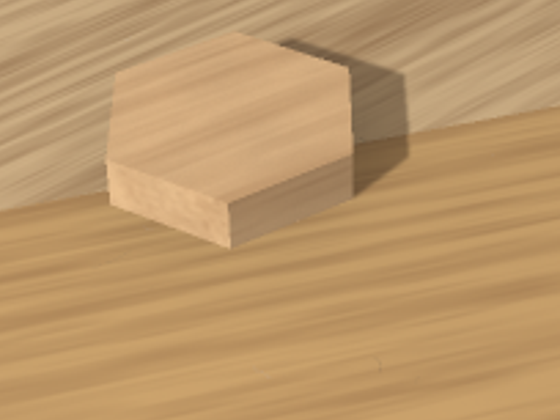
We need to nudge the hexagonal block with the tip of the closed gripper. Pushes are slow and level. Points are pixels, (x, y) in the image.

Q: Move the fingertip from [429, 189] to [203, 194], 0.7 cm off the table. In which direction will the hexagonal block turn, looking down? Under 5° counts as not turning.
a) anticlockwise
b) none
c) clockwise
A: c
